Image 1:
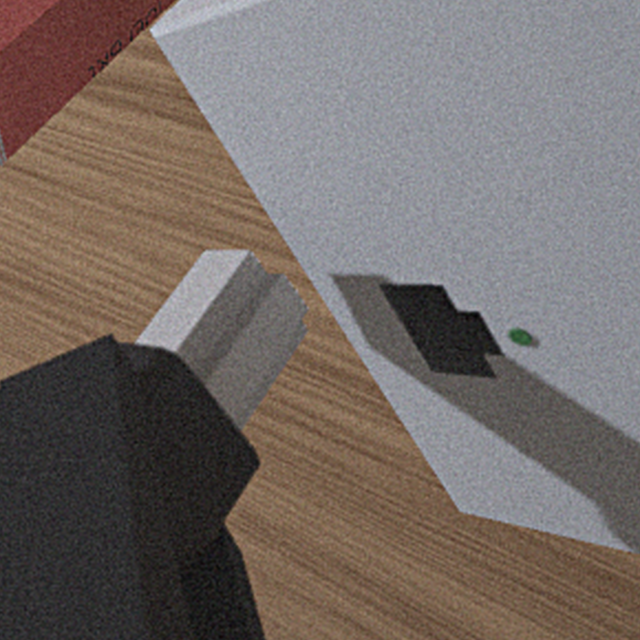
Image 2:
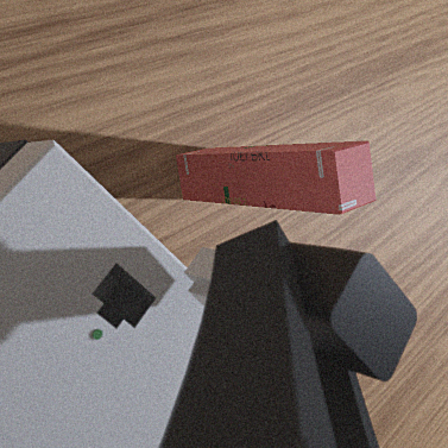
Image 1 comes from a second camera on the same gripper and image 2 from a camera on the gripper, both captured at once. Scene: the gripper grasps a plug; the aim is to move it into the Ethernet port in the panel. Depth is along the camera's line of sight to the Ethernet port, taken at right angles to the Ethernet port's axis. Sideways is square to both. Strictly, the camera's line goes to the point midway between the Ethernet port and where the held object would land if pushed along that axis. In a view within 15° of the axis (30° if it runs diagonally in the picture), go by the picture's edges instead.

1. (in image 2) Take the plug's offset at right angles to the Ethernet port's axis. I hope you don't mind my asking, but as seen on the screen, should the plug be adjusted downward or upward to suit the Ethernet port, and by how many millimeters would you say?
Downward, 9.2 mm
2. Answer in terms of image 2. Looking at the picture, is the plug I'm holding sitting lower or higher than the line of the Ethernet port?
higher
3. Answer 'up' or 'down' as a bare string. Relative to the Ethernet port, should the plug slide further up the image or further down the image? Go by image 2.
down
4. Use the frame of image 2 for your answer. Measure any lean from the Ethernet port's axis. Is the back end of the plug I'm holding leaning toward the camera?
Yes.
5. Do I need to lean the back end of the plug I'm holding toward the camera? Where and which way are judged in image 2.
No.
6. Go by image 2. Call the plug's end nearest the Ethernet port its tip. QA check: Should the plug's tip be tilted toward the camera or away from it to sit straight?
The tip should be tilted 3° toward the camera.
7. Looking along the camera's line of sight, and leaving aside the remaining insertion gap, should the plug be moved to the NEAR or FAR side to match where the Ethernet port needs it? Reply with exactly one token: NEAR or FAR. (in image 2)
NEAR
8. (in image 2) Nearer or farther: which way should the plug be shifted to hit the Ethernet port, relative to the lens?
Nearer
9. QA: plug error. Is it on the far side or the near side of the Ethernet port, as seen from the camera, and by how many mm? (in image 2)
Far side, 14.1 mm
